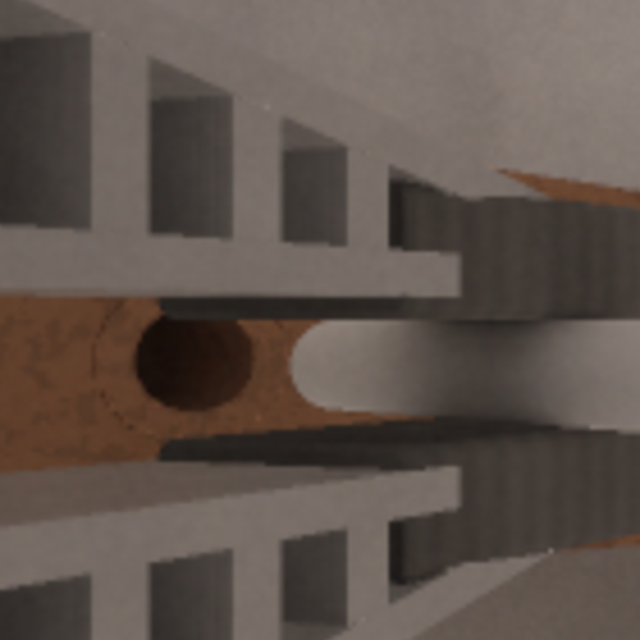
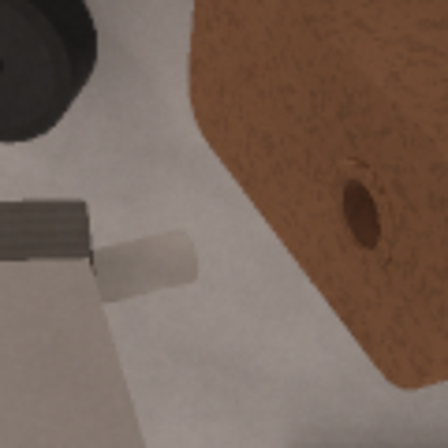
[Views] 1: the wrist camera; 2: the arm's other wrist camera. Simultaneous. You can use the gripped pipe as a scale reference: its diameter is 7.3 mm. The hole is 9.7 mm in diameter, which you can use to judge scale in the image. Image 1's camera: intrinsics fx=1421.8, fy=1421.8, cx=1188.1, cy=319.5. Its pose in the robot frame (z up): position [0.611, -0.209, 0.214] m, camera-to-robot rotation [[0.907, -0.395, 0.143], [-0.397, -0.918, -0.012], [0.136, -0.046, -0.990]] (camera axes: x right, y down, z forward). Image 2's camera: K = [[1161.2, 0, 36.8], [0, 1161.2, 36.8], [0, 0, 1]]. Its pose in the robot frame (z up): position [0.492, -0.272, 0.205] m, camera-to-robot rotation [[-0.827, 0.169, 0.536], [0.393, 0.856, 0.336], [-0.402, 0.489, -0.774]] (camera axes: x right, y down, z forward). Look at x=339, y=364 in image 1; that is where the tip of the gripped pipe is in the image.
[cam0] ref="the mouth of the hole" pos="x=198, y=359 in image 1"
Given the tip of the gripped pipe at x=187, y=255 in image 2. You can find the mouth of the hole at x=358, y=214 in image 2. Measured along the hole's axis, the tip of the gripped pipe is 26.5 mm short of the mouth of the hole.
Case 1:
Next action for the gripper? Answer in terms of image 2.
It's lined up and straight, so push it straight in.
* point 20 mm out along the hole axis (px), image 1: x=301, y=363
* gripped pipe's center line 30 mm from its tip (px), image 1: x=550, y=372
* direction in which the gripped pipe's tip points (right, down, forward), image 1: [-0.82, 0.00, 0.57]
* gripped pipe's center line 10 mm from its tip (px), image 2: x=118, y=272
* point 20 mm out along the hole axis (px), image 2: x=230, y=245
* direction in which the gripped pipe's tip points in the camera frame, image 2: [0.95, -0.17, 0.27]
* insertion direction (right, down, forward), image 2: [0.95, -0.17, 0.27]
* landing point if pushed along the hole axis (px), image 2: x=358, y=214
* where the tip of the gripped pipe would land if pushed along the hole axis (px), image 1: x=198, y=359
